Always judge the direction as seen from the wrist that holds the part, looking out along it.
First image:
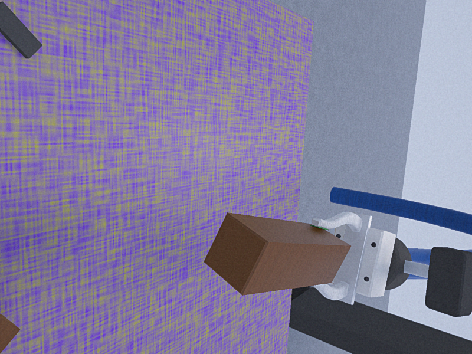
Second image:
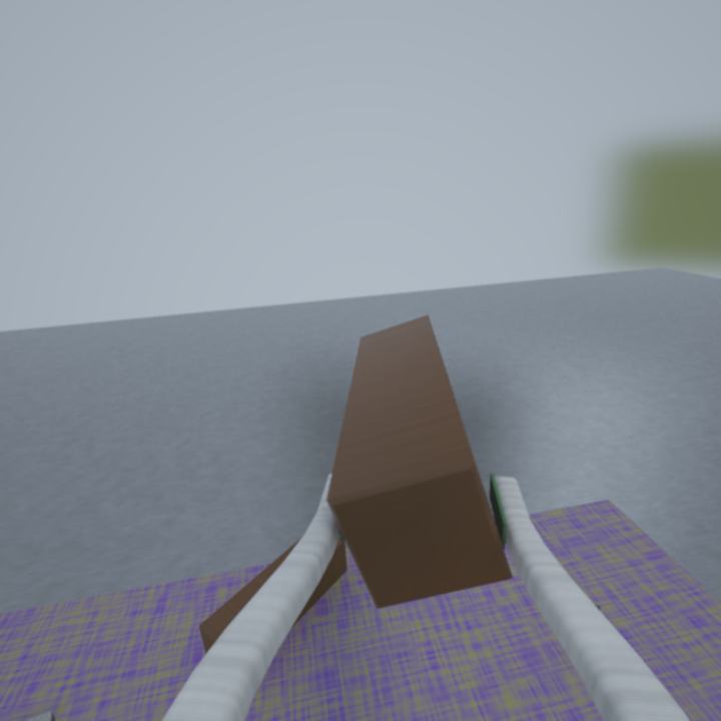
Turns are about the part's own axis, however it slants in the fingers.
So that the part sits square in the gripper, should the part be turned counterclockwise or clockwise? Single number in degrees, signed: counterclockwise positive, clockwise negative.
-17.2
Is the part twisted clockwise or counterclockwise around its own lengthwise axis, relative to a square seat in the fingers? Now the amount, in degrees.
Counterclockwise, 17.2°
